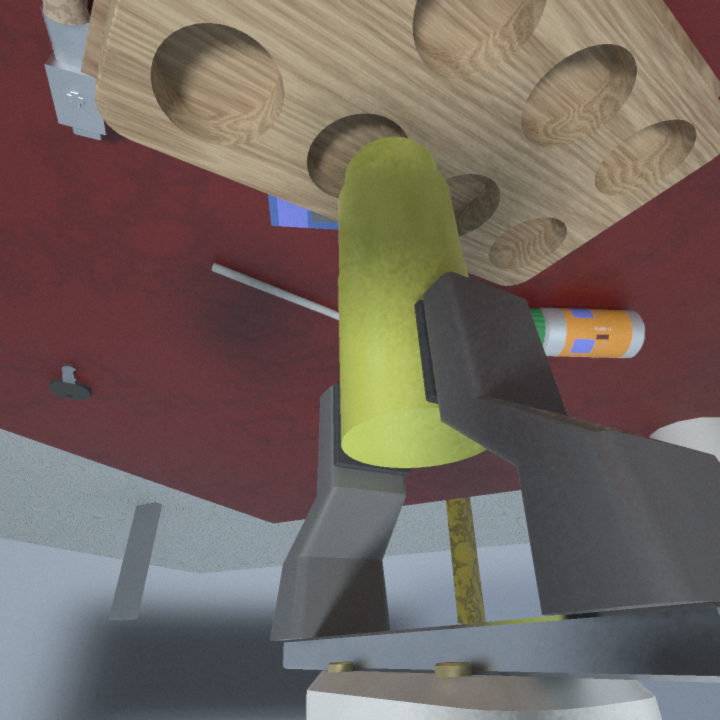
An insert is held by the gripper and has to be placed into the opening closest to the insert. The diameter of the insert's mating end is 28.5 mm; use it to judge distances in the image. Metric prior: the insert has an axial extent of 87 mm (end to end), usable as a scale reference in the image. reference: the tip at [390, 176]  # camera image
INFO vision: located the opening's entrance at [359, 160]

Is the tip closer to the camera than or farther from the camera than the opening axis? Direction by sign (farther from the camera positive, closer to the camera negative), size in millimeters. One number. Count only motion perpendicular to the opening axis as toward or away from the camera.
5
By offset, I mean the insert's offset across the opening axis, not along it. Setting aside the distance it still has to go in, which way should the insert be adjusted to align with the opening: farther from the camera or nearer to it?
Nearer
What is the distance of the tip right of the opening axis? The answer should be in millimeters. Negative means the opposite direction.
8
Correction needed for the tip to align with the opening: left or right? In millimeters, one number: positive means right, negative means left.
-8
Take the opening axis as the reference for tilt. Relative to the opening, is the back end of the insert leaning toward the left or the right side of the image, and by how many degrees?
Toward the left side, 5 degrees
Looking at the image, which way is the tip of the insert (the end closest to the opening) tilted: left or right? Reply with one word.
right
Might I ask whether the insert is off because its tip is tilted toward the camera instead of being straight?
No
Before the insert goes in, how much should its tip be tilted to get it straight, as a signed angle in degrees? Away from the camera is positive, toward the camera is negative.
-7°
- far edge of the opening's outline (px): [368, 197]
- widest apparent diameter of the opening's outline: 105 px
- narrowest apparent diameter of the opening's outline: 84 px
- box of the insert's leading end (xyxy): [346, 136, 434, 211]
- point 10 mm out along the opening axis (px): [364, 184]
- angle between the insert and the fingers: 0°
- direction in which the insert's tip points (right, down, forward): [-0.04, -0.85, 0.52]
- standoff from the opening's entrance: 5 mm
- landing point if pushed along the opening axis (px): [387, 165]
